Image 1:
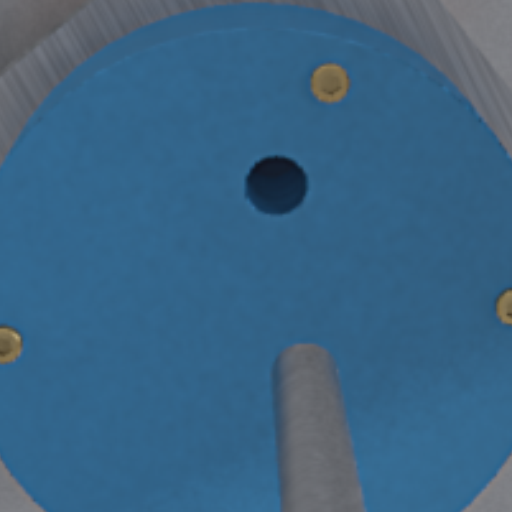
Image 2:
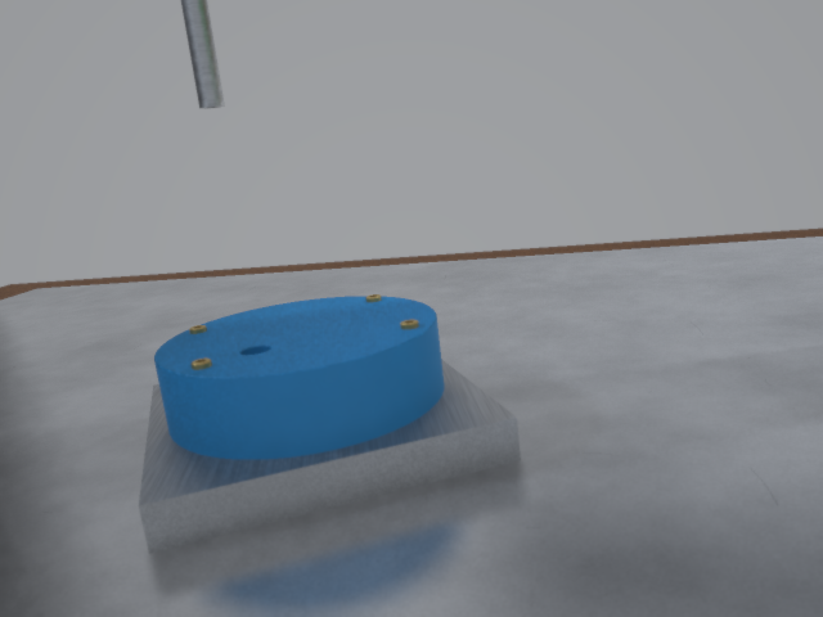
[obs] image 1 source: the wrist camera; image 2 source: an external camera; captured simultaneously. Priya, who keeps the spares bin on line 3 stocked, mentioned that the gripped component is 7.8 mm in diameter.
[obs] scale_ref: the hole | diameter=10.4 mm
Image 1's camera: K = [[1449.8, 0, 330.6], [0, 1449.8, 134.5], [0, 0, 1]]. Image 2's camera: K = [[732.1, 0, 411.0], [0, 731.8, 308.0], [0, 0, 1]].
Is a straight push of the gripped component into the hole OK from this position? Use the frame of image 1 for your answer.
Yes. It's lined up and straight, so push it straight in.
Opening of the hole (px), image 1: [276, 186]
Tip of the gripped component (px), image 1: [304, 375]
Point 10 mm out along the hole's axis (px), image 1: [278, 203]
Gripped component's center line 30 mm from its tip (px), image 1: [321, 502]
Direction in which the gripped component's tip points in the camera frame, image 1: [-0.07, -0.24, 0.97]
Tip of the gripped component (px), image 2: [212, 107]
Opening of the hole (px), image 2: [255, 349]
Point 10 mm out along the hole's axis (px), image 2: [250, 321]
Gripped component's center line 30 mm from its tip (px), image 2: [195, 6]
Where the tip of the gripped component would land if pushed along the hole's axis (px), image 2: [253, 350]
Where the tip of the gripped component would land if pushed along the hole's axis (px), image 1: [279, 184]

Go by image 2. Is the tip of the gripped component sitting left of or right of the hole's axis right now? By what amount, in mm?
Left, 0.6 mm
